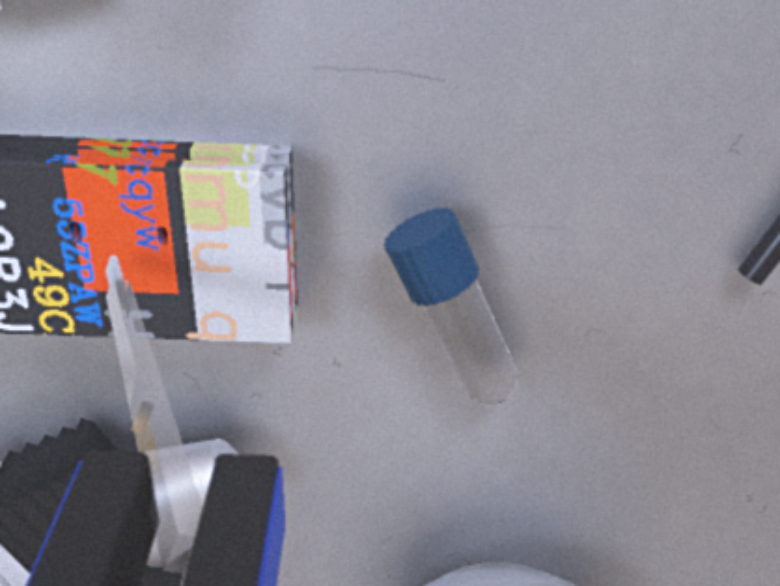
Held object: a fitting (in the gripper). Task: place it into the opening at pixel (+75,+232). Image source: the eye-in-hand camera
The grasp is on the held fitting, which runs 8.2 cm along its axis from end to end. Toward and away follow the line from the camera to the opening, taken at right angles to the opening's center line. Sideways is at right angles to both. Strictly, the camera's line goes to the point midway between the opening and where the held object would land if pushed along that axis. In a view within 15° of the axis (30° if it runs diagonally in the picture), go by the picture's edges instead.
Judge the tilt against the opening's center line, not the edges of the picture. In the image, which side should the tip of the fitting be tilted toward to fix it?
Right
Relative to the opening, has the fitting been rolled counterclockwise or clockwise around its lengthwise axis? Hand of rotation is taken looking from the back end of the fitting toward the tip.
Clockwise
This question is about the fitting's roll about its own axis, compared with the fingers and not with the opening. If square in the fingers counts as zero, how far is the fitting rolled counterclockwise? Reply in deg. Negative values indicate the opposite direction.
-24
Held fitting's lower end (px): [111, 264]
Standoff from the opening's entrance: 5.4 mm
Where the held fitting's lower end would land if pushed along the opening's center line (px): [118, 252]
